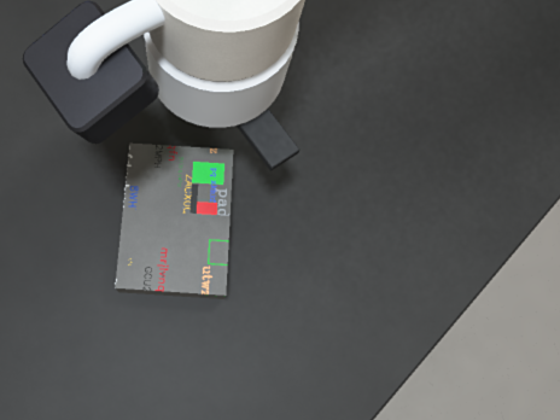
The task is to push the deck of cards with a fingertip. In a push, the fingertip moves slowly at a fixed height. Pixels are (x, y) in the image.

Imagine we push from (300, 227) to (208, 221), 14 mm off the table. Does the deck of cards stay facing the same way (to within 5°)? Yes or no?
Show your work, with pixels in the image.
In the image, it goes mostly left.
The center of mass is at (176, 220).
The push's line passes through the center of mass.
Pushing left, through the center of mass, slides it with almost no turn.
Answer: Yes
